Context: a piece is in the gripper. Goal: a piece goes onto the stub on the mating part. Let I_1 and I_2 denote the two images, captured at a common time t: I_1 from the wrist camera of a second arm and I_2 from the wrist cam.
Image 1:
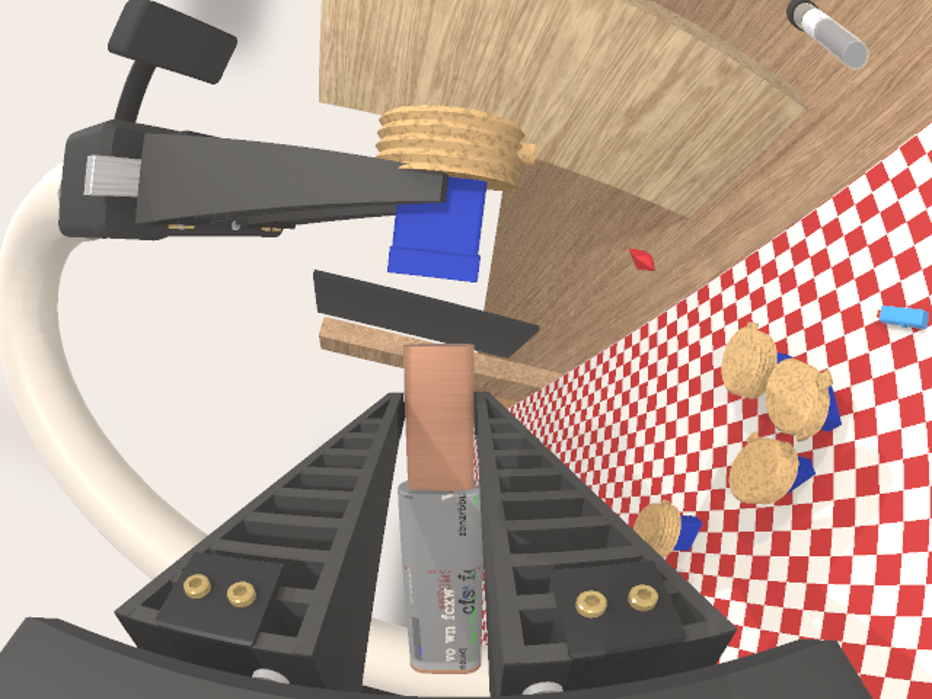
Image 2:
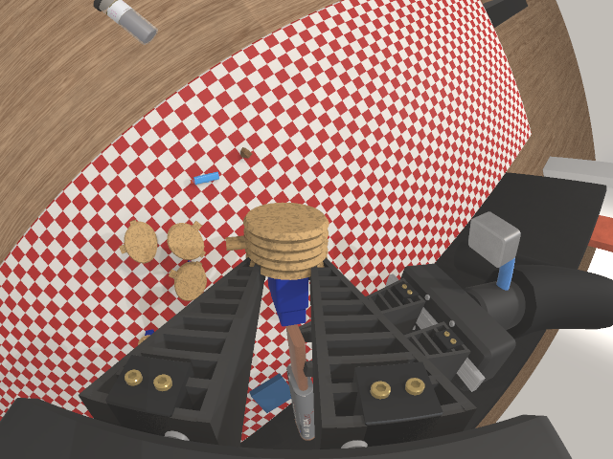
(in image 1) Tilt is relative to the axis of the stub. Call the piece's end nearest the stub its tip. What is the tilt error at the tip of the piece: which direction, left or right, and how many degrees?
Left, 7°

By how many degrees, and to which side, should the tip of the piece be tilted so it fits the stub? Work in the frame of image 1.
7° to the right

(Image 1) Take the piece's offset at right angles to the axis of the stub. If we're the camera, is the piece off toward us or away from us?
away from us

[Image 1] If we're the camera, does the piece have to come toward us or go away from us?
toward us

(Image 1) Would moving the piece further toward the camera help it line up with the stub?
Yes

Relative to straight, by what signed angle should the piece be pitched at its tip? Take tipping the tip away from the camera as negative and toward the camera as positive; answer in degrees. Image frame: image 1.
+6°

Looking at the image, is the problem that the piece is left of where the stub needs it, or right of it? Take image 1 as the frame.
It's left of it.
